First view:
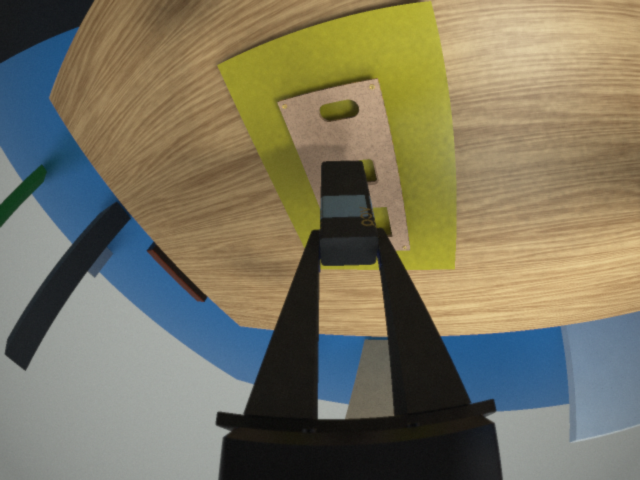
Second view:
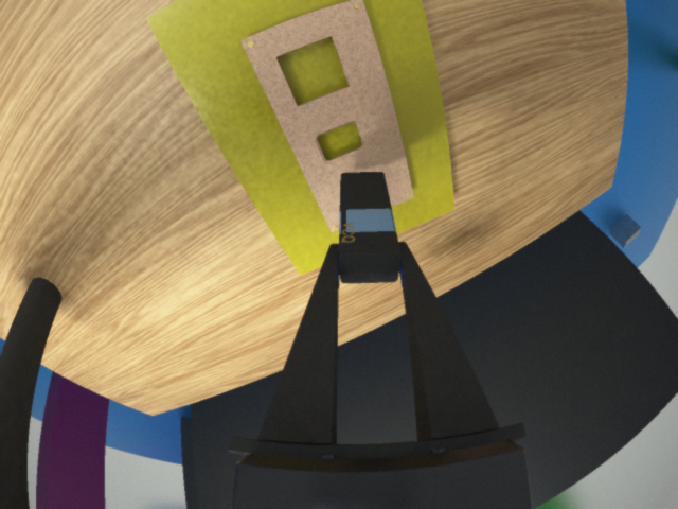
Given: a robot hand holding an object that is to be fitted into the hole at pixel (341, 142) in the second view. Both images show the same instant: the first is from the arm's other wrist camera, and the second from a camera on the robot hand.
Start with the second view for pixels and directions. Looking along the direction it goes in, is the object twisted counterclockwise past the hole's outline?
No.
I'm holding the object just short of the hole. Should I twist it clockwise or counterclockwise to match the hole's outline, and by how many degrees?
Counterclockwise, 15 degrees.
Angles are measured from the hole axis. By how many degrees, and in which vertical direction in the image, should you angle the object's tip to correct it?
2° down
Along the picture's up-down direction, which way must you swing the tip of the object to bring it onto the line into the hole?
Downward
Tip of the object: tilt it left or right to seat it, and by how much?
Left by 15°
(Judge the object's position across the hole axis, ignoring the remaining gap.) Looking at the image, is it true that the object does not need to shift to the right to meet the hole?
Yes
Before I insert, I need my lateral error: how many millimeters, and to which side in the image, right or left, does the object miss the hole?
7.1 mm, right
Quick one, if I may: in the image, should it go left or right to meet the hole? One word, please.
left
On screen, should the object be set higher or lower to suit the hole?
higher
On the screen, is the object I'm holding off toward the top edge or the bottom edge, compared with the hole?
bottom
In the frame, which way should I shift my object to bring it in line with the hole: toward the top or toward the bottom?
top
